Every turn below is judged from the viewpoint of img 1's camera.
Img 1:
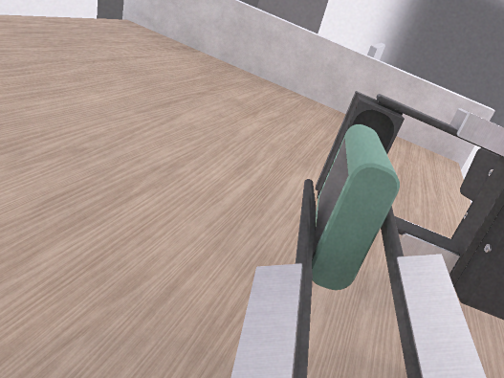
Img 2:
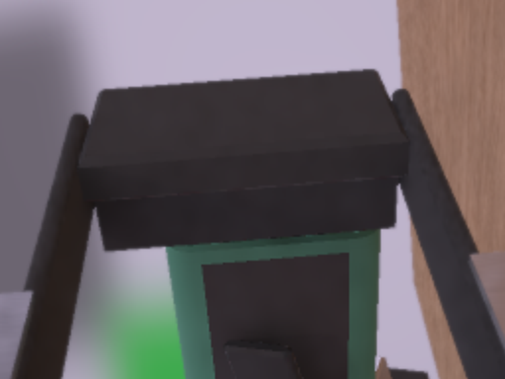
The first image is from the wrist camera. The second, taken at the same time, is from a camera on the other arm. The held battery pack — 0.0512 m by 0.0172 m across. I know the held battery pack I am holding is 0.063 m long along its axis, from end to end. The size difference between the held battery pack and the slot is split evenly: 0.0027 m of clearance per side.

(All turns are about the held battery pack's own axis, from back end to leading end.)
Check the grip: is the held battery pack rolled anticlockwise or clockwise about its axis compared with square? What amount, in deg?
clockwise, 26°

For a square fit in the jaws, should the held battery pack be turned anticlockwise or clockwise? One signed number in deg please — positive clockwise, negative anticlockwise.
-26

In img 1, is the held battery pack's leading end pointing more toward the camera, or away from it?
away
